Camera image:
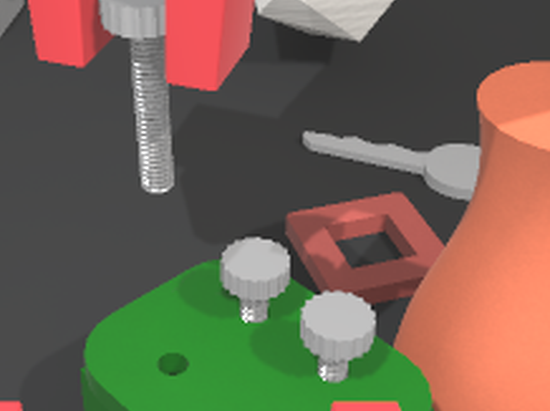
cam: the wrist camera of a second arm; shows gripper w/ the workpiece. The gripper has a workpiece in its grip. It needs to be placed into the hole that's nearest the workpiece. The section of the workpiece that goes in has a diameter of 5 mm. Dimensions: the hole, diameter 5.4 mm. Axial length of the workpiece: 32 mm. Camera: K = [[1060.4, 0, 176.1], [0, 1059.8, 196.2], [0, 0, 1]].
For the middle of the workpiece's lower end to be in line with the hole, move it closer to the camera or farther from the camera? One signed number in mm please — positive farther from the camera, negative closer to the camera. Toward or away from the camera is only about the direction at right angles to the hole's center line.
0.3
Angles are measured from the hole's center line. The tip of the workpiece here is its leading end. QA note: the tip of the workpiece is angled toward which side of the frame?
Right
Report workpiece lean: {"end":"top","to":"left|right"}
{"end":"top","to":"left"}
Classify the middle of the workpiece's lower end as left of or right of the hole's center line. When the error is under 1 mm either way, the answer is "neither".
left
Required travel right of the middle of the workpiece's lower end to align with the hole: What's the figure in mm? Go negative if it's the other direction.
1.5
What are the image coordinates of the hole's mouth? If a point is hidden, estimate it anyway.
x=173, y=363
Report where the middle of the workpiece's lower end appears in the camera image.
x=157, y=184
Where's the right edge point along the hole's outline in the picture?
x=188, y=363
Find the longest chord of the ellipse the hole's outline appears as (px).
32 px
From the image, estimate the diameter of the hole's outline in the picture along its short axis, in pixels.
23 px
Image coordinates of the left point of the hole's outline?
x=157, y=364
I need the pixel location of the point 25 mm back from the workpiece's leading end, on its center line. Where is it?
x=146, y=33
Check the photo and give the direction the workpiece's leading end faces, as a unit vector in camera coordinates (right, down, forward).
[0.05, 0.81, 0.58]
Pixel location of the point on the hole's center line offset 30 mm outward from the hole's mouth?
x=168, y=225
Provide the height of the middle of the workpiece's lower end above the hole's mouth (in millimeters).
38.0 mm
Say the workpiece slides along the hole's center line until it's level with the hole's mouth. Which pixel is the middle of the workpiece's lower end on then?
x=164, y=365
